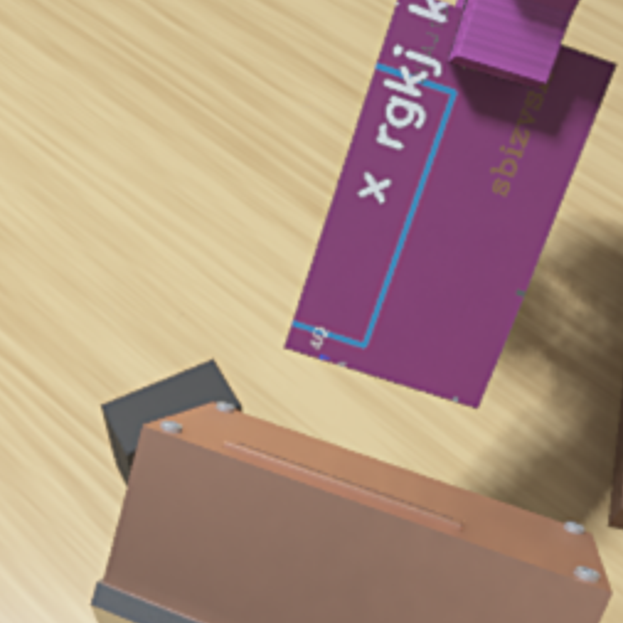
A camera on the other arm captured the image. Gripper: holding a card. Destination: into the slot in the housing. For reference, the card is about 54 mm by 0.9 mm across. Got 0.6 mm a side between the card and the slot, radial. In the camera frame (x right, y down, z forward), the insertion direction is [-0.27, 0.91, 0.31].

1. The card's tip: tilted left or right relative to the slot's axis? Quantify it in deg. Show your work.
Tip at [381, 379]
50 mm back along its center line: [452, 184]
If it were straight, that would be at [448, 182]
The difference has a component of 4.9 px right
At about 4.12 px/mm, that's 4.9 / 4.12 = 1.2 mm
Its rear end leans asin(1.2 / 50) = 1° that way, so its tip points left
Final answer: 1 deg left

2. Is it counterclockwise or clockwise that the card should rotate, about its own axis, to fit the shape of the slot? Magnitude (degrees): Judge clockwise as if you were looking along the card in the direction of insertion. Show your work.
Across its tip, its midline runs from [288, 350] to [472, 408]
Matched to the slot, that would run from [290, 347] to [475, 412]
So it's rolled about 17° counterclockwise
Final answer: 17 deg clockwise
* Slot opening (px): [342, 479]
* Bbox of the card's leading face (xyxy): [288, 349, 473, 408]
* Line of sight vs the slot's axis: 77 deg
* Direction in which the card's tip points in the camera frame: [-0.30, 0.90, 0.31]
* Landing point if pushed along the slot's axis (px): [354, 460]
